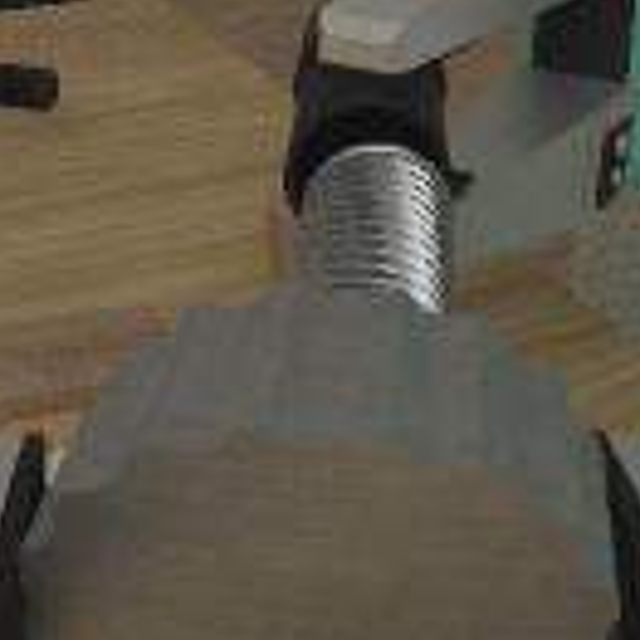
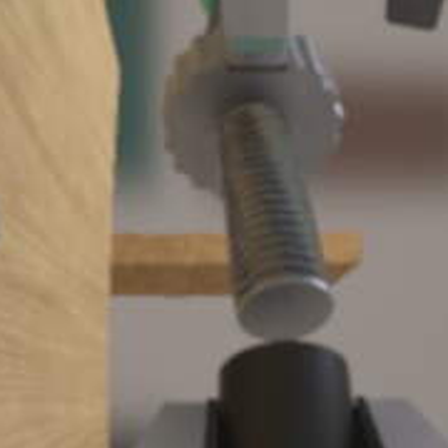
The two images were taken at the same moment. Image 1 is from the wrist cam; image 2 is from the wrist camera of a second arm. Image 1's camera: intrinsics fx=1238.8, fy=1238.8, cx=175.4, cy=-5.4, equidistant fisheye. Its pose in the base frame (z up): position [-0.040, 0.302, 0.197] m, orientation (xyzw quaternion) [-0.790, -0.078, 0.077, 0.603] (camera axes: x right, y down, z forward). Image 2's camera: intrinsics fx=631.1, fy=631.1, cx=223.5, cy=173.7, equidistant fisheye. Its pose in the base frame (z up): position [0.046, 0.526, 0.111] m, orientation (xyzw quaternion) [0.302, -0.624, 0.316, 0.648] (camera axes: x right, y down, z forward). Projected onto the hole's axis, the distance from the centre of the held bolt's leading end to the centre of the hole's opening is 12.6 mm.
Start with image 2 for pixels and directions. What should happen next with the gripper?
Swing the held bolt's back end 5° to the right and 2° nearer to the camera, pivoting on its tip. Shift the held bolt 1.1 mm to the left and 1.5 mm further from the camera. Then slide it straight in.
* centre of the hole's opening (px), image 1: (367, 179)
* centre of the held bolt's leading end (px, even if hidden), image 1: (378, 208)
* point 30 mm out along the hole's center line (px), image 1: (364, 271)
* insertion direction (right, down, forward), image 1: [0.16, -0.22, 0.96]
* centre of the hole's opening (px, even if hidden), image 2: (283, 374)
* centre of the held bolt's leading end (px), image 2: (285, 313)
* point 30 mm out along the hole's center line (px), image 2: (276, 251)
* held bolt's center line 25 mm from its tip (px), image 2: (270, 224)
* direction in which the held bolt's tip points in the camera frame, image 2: [0.06, 0.63, -0.78]
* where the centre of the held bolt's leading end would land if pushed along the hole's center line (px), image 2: (289, 370)
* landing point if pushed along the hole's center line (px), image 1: (378, 174)
